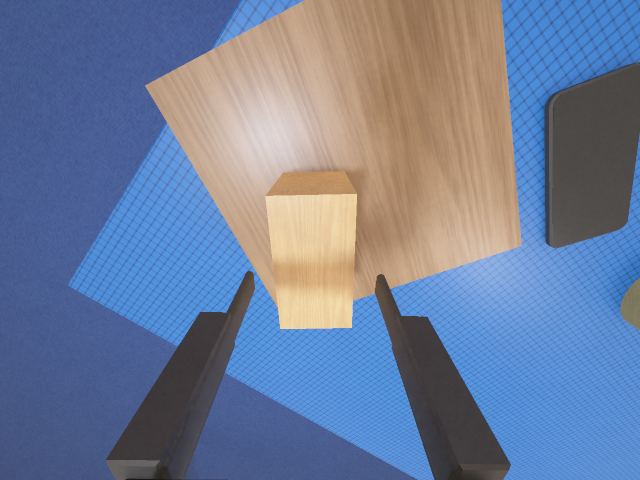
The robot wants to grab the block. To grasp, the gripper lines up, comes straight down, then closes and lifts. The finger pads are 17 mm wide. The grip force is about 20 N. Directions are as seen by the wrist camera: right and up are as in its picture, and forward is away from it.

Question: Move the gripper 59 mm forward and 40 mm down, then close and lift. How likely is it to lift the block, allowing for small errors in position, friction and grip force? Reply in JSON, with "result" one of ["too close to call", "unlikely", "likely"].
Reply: {"result": "unlikely"}
